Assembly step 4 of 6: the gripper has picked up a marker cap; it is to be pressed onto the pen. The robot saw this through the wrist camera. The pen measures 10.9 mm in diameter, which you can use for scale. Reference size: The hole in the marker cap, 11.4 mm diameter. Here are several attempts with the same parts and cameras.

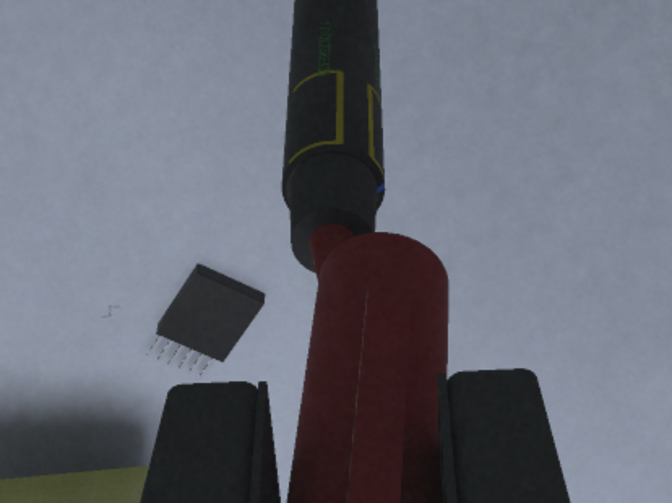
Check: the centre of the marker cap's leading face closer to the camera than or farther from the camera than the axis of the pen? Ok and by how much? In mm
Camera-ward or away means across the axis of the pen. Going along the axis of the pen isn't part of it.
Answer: 0 mm
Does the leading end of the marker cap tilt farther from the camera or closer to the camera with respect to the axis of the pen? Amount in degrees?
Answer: 0 degrees
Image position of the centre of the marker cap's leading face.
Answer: (384, 284)
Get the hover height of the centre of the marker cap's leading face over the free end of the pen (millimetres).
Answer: 1 mm

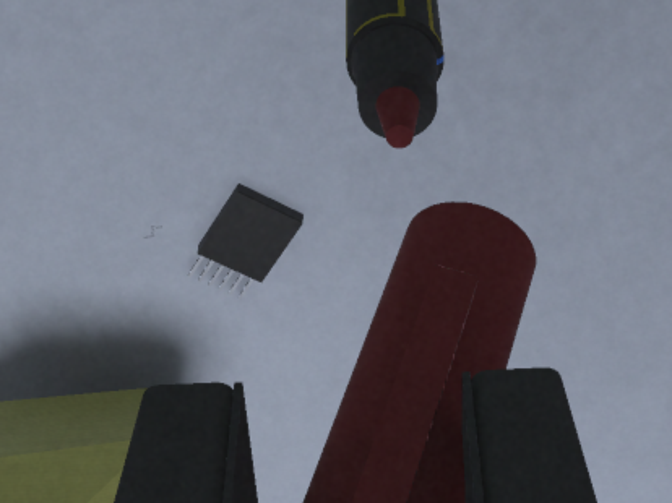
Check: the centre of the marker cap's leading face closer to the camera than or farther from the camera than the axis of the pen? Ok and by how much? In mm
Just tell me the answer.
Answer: farther, 3 mm
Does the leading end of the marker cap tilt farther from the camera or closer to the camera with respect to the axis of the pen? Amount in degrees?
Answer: closer, 10 degrees
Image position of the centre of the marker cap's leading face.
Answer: (471, 248)
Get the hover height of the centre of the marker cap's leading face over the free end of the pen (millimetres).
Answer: 19 mm

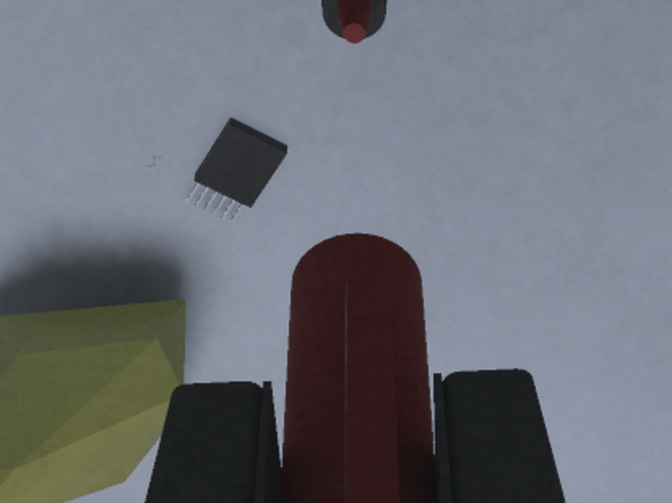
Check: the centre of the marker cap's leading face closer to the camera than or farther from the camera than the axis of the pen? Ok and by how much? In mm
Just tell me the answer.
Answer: 0 mm
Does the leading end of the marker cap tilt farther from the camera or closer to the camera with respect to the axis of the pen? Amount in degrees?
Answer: 0 degrees
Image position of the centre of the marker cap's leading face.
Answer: (356, 285)
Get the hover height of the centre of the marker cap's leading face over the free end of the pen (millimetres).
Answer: 62 mm

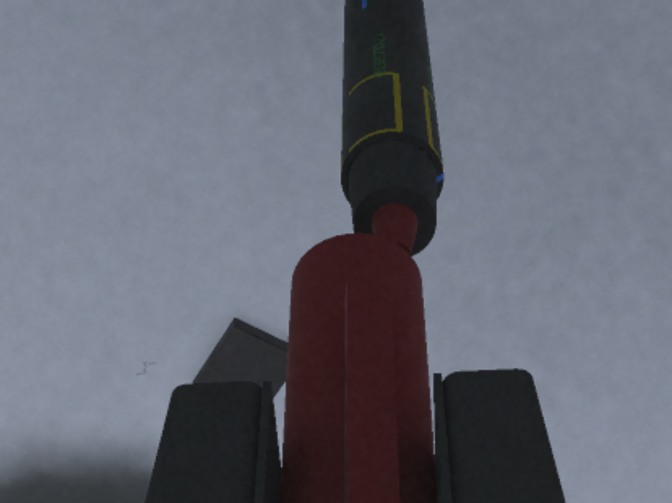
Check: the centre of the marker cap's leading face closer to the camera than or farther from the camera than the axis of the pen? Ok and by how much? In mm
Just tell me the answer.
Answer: farther, 3 mm
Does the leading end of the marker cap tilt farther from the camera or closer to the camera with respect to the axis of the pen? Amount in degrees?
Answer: closer, 6 degrees
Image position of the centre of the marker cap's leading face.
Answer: (356, 285)
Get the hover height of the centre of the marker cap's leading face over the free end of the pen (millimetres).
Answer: 1 mm

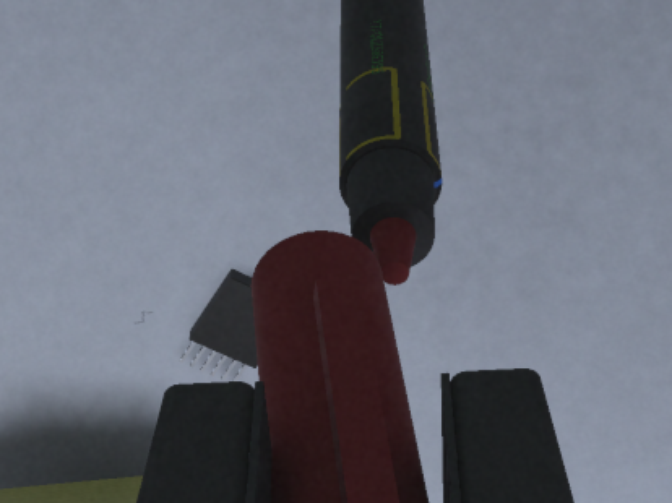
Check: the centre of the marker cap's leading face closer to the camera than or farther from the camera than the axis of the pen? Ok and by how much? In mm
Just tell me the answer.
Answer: 0 mm
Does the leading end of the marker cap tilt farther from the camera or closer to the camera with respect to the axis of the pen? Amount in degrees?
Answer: closer, 2 degrees
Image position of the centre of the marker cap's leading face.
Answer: (317, 282)
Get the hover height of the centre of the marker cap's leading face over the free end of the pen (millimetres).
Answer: 1 mm
